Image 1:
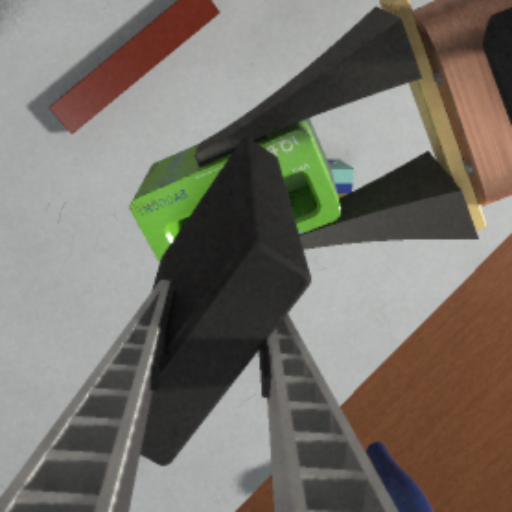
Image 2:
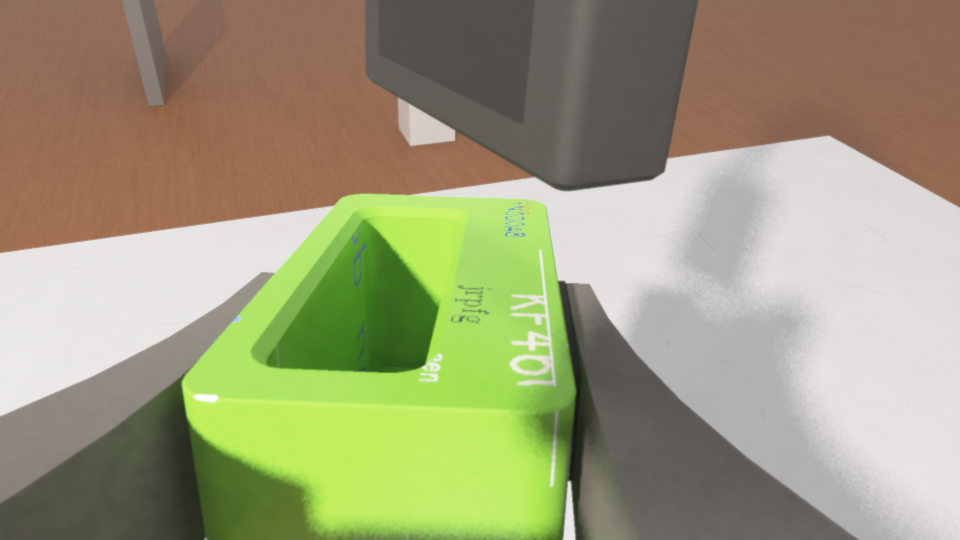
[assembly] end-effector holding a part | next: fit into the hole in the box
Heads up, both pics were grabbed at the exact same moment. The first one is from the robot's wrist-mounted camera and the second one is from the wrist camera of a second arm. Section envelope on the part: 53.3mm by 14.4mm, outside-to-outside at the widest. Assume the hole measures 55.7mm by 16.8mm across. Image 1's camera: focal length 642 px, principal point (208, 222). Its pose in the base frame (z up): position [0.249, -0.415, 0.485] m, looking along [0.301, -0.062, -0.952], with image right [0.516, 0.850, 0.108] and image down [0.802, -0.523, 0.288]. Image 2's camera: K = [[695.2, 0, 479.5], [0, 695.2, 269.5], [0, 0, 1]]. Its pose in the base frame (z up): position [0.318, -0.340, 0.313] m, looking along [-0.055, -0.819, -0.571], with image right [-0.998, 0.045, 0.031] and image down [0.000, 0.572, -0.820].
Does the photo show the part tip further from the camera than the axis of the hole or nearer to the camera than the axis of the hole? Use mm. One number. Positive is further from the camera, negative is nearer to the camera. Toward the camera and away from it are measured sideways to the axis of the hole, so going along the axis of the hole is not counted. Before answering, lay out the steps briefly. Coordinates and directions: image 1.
Image 1: tip at (218, 210), hole at (241, 219)
Image 2: tip at (486, 120), hole at (385, 265)
Let g be the gap along the axis, d the offset away from image 1's camera, and s the offset to the right in image 1
s ≈ -8.7 mm
In image 1 it looks -1.8 mm out along the axis: 0.4 g + 0.92 d + 0.04 s = -1.8
In image 2 it looks 18.2 mm out along the axis: 0.93 g + 0.25 d - 0.26 s = 18.2
Solving: g = 19.9 mm, d = -10.2 mm
So: -10.2
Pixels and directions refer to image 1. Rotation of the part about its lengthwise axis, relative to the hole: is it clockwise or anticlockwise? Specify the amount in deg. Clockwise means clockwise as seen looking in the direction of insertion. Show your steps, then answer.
Across its tip, its midline runs from (202, 201) to (233, 220)
Matched to the hole, that would run from (210, 195) to (225, 226)
So it's rolled about 32° anticlockwise
So: anticlockwise, 32°
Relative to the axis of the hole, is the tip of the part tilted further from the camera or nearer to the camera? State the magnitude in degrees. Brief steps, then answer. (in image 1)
Tip at (218, 210)
50 mm back along its center line: (213, 268)
If it were straight, that would be at (202, 282)
The difference has a component of 15.2 px nearer to the camera
At about 3.29 px/mm, that's 15.2 / 3.29 = 4.6 mm
Its rear end leans asin(4.6 / 50) = 5° that way, so its tip points further from the camera
So: further, 5°
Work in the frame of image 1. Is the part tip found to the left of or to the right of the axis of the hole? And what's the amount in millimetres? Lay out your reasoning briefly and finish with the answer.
Tip at (218, 210), hole at (241, 219)
Gap along the axis ≈ 19.9 mm
Pushed straight in, it lands at (222, 190)
Its miss has a component of 23.5 px to the left
Scale that way ≈ 2.7 px/mm
Offset = 23.5 / 2.7 = 8.7 mm
So: left, 8.7 mm
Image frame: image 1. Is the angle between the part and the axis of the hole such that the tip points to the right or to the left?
left
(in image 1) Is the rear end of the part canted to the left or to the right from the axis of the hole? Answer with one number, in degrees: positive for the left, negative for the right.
-3
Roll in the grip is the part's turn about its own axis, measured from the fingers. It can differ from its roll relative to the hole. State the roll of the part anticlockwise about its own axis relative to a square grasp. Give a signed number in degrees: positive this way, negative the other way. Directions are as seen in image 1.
-30
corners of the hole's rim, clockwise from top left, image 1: (165, 227), (302, 171), (320, 211), (185, 263)
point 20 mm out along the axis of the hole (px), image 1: (238, 242)
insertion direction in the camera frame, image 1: [0.10, -0.40, 0.91]
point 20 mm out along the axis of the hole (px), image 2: (381, 118)
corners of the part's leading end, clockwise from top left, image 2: (369, 80), (442, 77), (658, 179), (561, 192)
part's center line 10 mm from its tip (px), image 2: (492, 40)
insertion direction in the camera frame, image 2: [-0.02, 0.93, 0.36]
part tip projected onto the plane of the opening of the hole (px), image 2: (483, 265)
